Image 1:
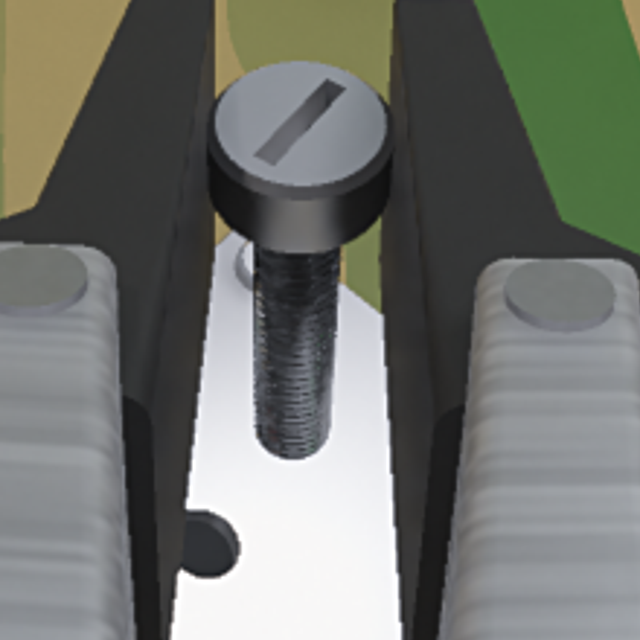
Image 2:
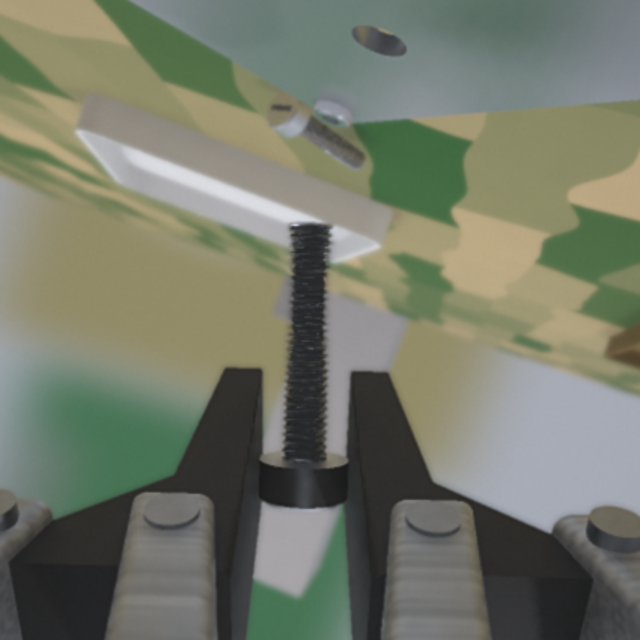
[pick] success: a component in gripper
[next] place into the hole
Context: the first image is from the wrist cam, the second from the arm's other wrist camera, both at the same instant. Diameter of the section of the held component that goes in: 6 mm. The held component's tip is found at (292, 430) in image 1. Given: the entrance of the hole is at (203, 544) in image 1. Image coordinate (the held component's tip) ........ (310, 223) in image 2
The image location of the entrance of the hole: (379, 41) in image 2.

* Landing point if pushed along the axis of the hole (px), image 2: (374, 39)
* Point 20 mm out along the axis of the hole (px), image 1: (272, 447)

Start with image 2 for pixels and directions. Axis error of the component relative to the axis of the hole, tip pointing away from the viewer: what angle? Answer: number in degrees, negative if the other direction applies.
-2
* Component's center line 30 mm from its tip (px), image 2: (304, 463)
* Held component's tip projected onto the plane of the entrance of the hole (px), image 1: (209, 545)
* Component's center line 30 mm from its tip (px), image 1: (299, 175)

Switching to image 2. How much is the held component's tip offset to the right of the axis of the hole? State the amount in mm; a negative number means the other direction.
-0.5

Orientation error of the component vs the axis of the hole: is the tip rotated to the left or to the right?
Left

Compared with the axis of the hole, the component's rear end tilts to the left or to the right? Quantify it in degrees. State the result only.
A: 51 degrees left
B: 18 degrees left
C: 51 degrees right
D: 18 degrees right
D
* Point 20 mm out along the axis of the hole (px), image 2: (323, 200)
